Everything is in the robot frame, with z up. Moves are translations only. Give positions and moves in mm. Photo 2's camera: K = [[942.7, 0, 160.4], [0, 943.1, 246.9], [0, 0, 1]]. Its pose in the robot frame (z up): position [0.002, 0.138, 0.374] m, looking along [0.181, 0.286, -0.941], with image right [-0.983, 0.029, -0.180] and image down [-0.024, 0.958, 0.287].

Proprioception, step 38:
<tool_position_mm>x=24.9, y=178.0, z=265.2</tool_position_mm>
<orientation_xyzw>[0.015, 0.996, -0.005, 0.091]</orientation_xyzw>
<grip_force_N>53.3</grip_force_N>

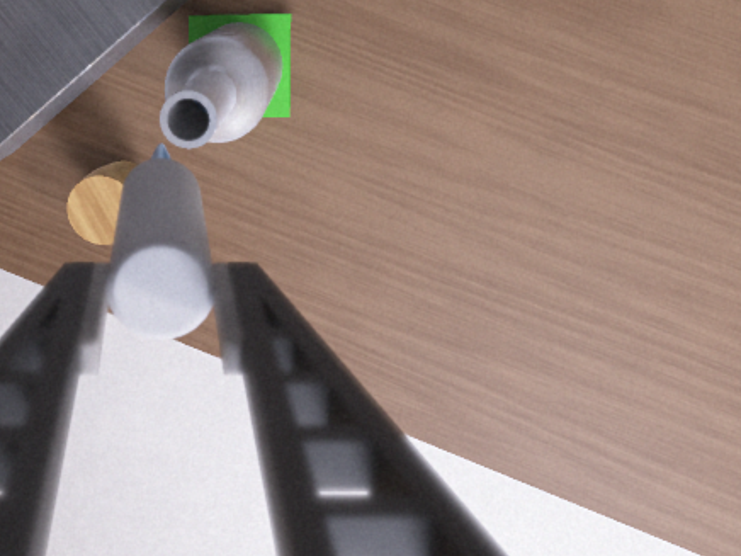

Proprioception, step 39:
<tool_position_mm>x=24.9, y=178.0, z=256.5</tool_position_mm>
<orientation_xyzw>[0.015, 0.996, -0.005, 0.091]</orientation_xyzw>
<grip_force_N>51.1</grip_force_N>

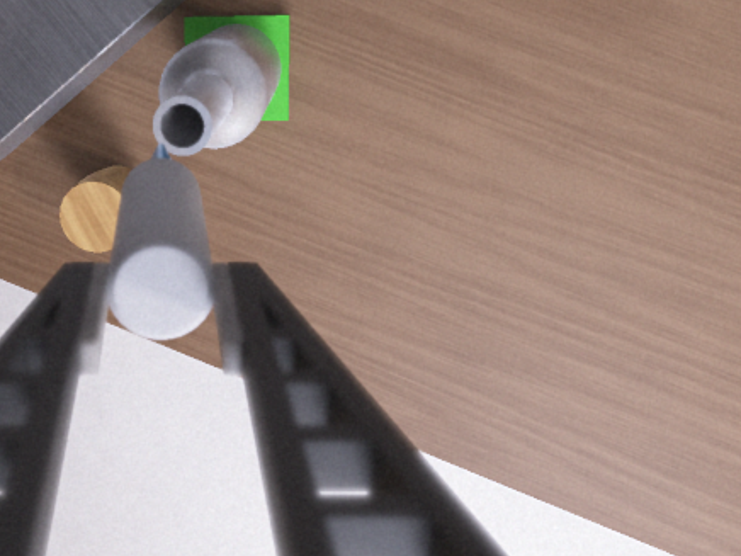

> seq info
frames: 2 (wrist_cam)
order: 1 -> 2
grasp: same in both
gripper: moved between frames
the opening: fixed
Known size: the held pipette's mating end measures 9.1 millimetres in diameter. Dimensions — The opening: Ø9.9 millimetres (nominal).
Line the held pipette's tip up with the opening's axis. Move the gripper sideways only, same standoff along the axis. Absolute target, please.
x=21.7, y=174.9, z=256.5
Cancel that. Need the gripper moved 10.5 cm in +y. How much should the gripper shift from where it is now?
x=0.0, y=105.0, z=0.0
